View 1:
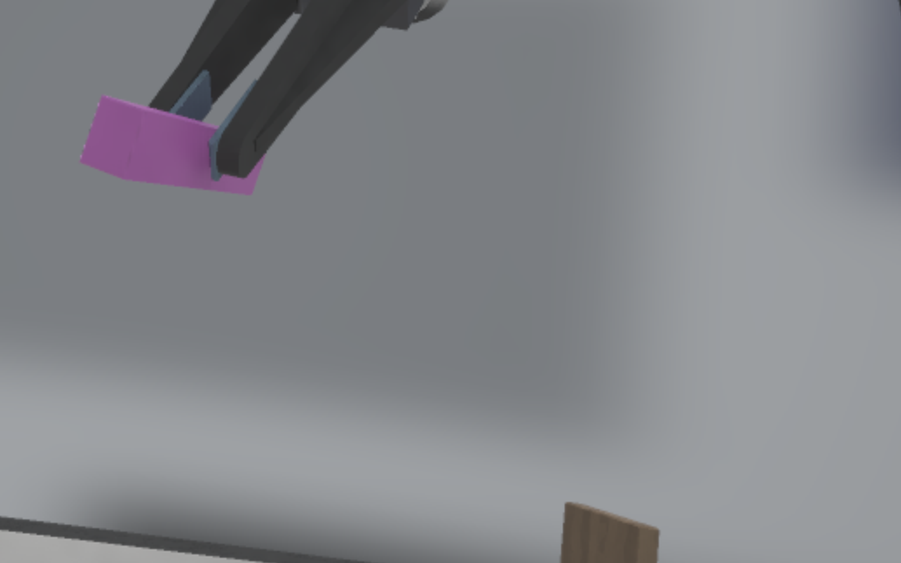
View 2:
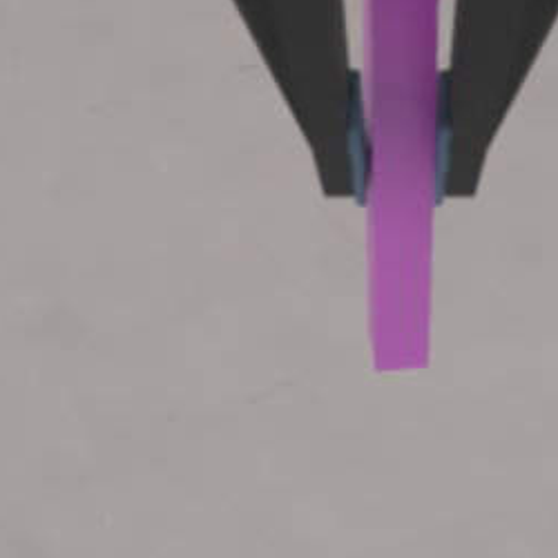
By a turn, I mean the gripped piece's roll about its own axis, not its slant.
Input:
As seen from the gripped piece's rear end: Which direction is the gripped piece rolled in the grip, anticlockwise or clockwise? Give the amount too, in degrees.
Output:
8° anticlockwise

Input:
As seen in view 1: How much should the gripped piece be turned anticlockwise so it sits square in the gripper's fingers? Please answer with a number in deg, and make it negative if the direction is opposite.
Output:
8

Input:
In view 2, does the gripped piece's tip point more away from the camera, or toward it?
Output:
Away

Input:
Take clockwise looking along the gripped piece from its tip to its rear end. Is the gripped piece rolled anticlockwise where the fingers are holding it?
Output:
No
